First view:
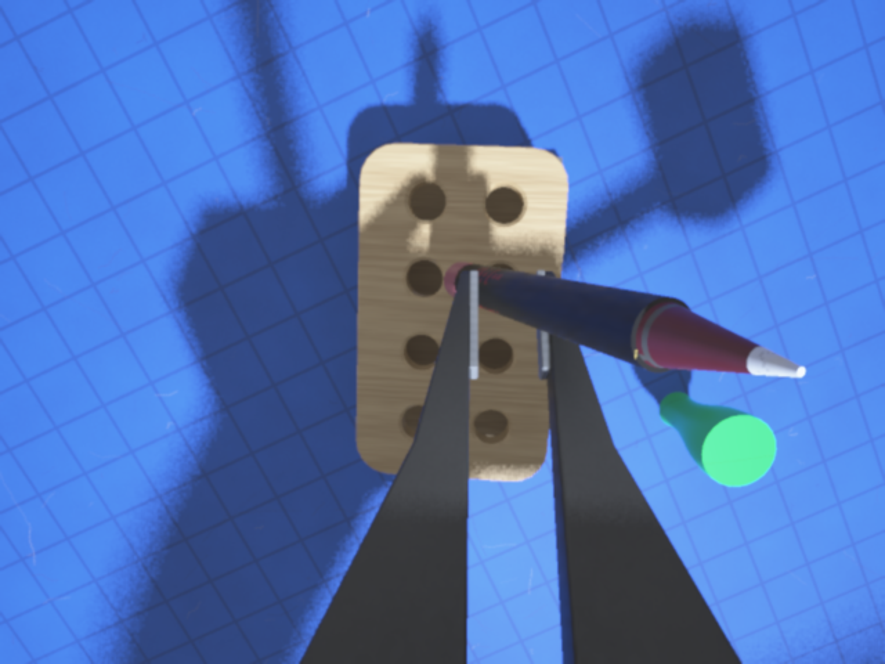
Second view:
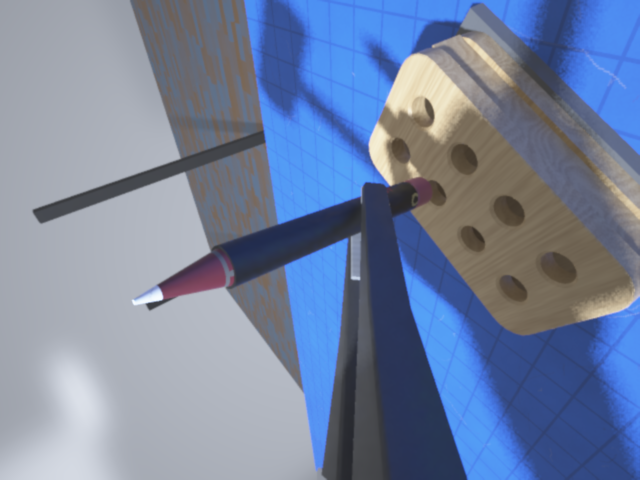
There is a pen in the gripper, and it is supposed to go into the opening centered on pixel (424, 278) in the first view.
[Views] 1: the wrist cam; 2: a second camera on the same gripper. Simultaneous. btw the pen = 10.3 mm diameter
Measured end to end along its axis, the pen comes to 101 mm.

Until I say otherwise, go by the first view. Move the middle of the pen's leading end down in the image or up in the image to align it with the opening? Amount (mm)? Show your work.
Leading end at [460, 280], opening at [424, 278]
Gap along the axis ≈ 12.0 mm
Pushed straight in, it lands at [461, 277]
Its miss has a component of 1.7 px up in the image
Scale that way ≈ 3.35 px/mm
Offset = 1.7 / 3.35 = 0.5 mm
Answer: down, 0.5 mm
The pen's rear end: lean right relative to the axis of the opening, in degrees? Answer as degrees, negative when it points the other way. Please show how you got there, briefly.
Leading end at [460, 280]
50 mm back along its center line: [548, 304]
If it were straight, that would be at [453, 299]
The difference has a component of 95.8 px right
At about 5.42 px/mm, that's 95.8 / 5.42 = 17.7 mm
Its rear end leans asin(17.7 / 50) = 21° that way, so its leading end points left
Answer: 21
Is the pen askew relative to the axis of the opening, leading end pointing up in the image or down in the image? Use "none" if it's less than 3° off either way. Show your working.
Leading end at [460, 280]
50 mm back along its center line: [548, 304]
If it were straight, that would be at [453, 299]
The difference has a component of 5.7 px down in the image
At about 5.37 px/mm, that's 5.7 / 5.37 = 1.1 mm
Its rear end leans asin(1.1 / 50) = 1° that way, so its leading end points up in the image
Answer: none
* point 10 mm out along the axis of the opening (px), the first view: [420, 281]
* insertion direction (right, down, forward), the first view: [0.06, -0.17, 0.98]
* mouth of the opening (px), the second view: [433, 194]
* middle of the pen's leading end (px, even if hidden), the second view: [420, 190]
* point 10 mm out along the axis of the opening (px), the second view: [414, 205]
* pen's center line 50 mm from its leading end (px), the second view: [322, 228]
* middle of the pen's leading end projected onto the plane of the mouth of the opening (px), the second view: [444, 177]
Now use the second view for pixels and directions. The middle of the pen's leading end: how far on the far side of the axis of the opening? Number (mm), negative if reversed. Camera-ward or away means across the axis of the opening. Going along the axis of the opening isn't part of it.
-10.6
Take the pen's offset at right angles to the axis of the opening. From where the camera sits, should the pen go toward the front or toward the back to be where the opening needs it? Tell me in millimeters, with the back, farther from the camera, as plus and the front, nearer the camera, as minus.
+10.6 mm
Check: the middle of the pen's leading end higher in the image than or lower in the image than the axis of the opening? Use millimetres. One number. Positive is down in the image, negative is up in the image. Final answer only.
-3.6
